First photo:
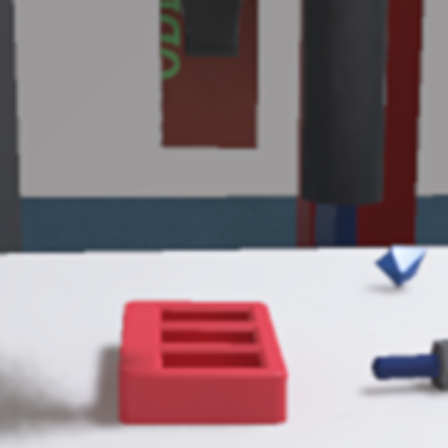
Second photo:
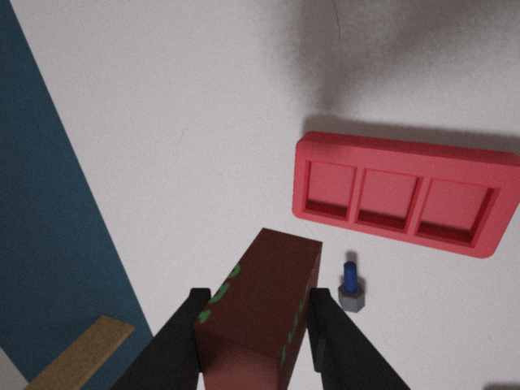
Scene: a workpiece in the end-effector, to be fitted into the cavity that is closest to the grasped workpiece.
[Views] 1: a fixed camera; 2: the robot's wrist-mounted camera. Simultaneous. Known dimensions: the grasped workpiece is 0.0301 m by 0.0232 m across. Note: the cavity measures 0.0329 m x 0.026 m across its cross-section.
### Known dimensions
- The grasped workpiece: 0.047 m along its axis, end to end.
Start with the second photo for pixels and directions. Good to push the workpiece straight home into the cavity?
Yes. It's lined up and straight, so slide it straight in.
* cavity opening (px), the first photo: [211, 356]
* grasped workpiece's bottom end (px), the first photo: [208, 144]
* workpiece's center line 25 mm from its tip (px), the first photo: [208, 64]
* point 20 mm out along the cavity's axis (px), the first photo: [211, 297]
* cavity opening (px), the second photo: [327, 191]
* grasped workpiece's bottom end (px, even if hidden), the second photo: [290, 264]
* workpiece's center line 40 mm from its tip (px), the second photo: [246, 355]
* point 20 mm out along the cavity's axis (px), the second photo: [319, 207]
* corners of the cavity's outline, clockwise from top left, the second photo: [308, 162], [354, 169], [345, 219], [304, 210]
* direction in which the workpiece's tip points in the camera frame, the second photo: [0.39, -0.44, 0.81]
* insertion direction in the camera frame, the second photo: [0.39, -0.44, 0.81]
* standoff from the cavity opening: 70 mm
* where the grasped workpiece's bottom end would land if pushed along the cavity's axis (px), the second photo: [326, 189]
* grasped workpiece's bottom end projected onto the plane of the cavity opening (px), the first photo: [208, 357]
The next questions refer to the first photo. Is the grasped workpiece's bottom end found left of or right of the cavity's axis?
left
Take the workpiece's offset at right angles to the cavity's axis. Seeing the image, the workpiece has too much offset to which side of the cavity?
The left
